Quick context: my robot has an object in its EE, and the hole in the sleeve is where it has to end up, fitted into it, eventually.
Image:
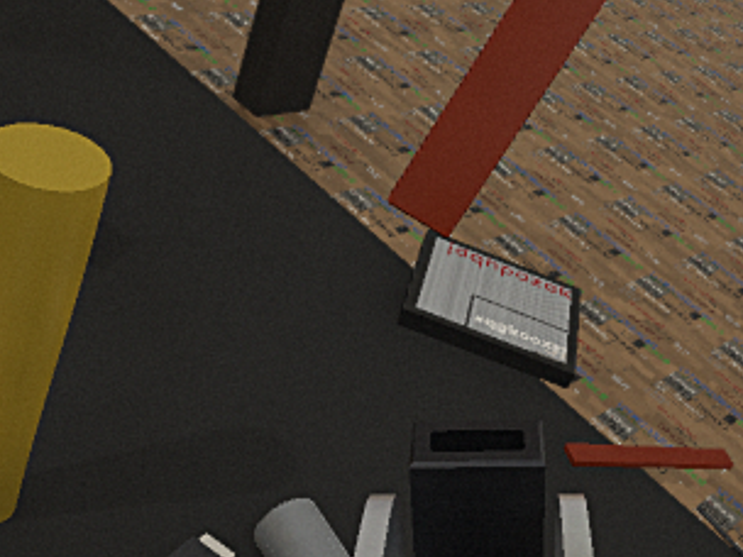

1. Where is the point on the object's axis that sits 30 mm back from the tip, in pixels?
(550, 13)
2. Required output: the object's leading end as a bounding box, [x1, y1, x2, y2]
[385, 195, 448, 240]
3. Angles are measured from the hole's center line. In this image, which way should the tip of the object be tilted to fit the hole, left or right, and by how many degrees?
Right, 34 degrees
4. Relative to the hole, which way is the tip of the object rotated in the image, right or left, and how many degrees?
Left, 34 degrees
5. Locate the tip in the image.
(417, 218)
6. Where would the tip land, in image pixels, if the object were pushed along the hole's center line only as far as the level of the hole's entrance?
(419, 254)
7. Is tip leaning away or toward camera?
toward
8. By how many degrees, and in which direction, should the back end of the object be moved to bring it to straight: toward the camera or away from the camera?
7°, toward the camera
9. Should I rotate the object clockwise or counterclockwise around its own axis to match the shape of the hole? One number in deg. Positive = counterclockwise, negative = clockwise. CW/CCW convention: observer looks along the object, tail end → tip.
3
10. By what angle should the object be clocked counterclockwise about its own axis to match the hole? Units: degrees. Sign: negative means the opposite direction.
3
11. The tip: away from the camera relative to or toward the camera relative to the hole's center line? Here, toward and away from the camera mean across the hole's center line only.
Away
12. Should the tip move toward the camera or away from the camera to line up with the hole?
Toward
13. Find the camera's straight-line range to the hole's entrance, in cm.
10.9 cm
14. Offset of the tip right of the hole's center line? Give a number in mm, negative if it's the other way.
-6
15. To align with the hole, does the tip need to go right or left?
Right
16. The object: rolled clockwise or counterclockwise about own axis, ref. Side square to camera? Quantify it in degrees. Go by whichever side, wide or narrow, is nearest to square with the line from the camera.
Counterclockwise, 6 degrees
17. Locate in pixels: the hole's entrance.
(477, 440)
